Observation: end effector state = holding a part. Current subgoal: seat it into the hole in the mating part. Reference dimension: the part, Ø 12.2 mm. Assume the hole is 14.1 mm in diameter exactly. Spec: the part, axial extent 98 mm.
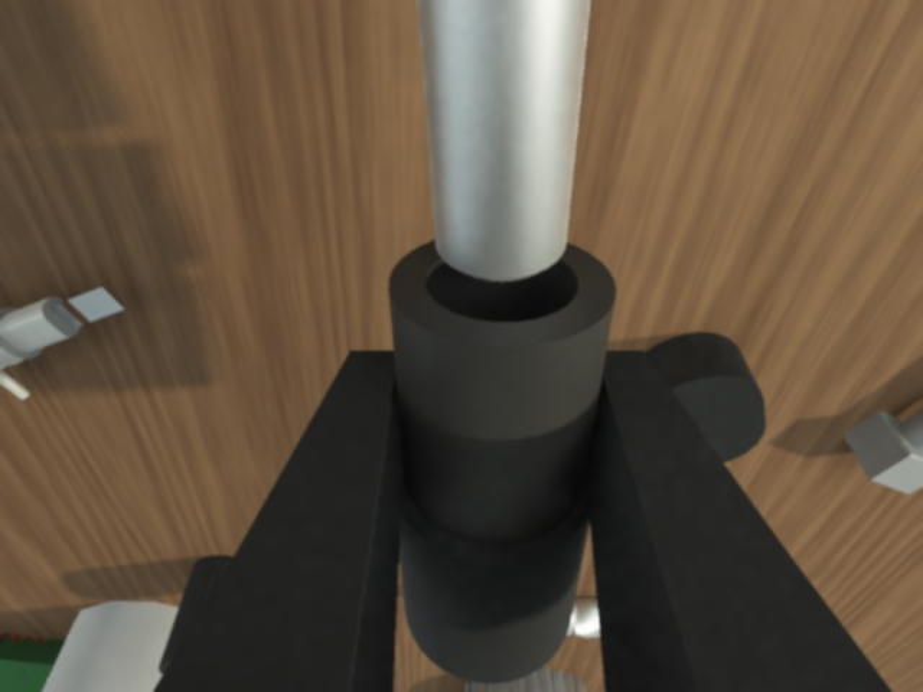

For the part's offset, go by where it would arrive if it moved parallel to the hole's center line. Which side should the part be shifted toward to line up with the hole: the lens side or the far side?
the lens side
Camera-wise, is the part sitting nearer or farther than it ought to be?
farther
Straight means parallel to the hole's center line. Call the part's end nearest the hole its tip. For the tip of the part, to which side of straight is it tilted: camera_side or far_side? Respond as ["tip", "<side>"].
["tip", "far_side"]
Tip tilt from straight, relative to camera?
7.4° away from the camera.
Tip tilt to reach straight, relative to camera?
7.4° toward the camera.
